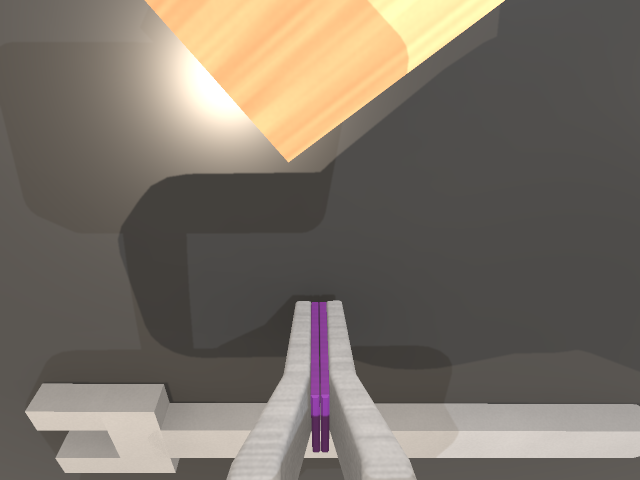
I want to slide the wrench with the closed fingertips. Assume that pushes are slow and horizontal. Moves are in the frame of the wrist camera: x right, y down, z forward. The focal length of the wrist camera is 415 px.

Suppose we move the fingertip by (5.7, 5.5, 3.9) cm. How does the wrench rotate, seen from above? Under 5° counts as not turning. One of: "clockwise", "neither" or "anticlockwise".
clockwise
